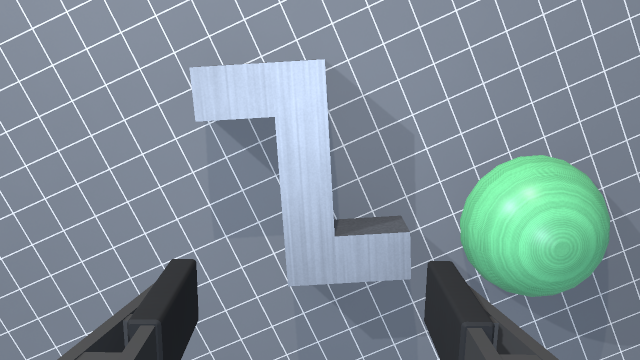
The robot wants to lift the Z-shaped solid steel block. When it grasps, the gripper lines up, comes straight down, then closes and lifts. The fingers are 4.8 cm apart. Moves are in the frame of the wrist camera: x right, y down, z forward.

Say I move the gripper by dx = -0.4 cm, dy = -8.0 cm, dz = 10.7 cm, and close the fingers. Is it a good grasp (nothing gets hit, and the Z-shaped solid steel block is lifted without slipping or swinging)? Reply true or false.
false

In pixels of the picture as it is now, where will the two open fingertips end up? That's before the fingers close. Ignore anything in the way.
(247, 41) and (365, 42)
